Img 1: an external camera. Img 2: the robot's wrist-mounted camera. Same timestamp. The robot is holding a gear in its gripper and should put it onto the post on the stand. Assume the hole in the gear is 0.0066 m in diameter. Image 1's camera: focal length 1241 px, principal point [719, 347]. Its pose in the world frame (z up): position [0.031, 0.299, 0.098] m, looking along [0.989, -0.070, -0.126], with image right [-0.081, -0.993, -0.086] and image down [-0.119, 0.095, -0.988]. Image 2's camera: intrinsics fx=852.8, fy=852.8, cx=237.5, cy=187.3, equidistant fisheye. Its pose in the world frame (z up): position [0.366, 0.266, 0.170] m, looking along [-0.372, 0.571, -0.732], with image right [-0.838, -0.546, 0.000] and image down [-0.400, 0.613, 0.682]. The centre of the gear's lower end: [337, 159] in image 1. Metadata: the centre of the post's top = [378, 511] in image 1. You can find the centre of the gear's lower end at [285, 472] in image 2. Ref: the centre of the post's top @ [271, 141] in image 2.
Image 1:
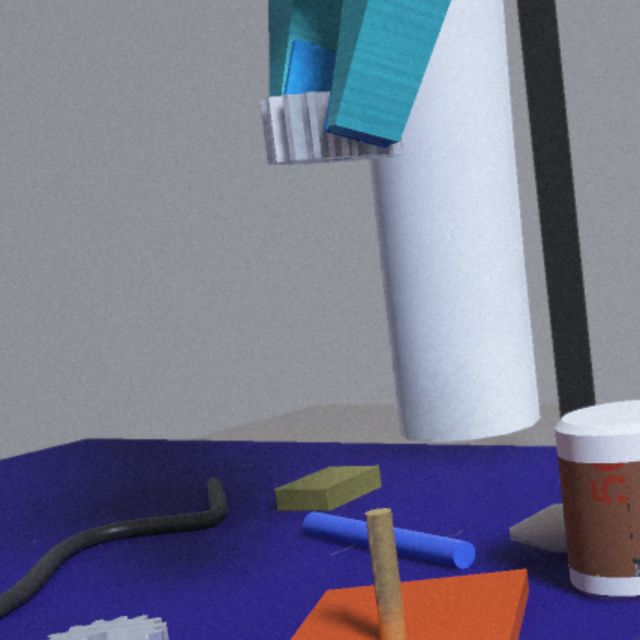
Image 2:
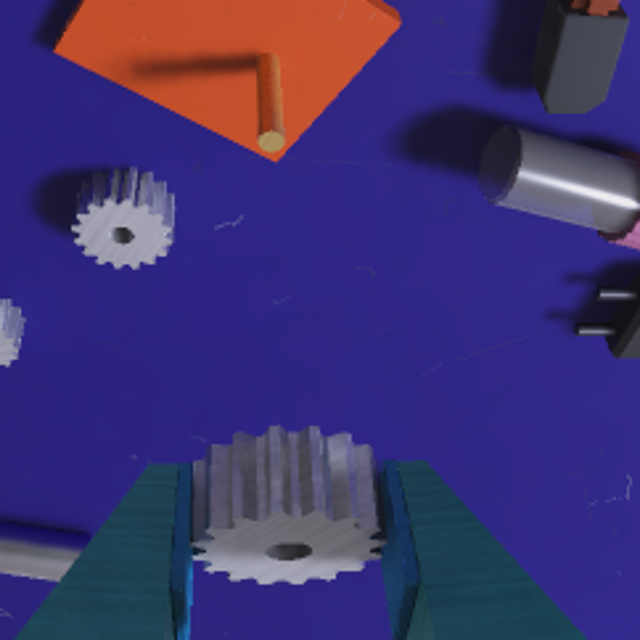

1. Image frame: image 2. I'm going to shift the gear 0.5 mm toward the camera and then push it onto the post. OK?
Not yet. That move goes the wrong way. Shift the gear 0.5 mm away from the camera. Then guide it straight on.
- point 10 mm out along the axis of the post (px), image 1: [372, 466]
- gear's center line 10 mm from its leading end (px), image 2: [288, 533]
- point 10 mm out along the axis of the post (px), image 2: [272, 174]
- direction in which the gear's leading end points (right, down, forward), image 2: [0.00, -0.68, 0.73]
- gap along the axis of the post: 75.6 mm
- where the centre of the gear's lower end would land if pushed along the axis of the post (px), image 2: [271, 139]
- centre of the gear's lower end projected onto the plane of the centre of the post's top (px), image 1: [380, 511]
